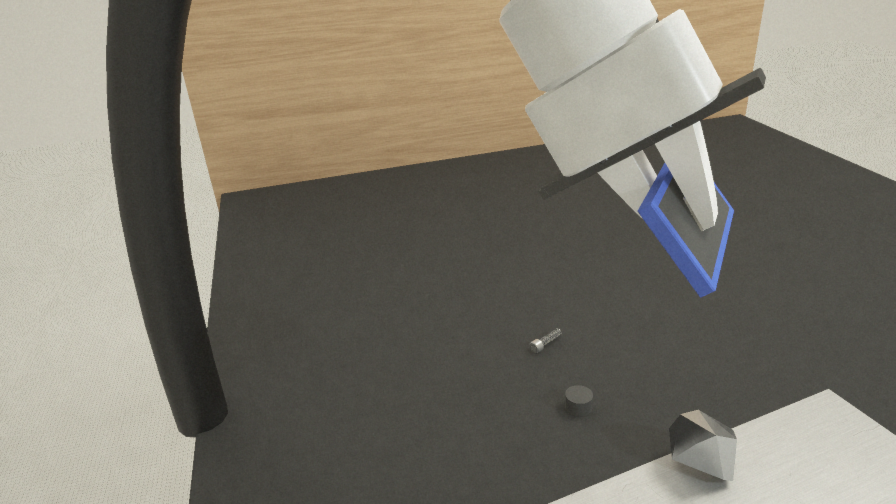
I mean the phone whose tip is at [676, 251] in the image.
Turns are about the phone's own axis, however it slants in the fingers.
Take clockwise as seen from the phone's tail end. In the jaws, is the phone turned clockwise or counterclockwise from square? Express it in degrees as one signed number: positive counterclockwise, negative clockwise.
-6
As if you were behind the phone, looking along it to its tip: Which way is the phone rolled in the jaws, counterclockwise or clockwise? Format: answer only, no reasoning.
Clockwise
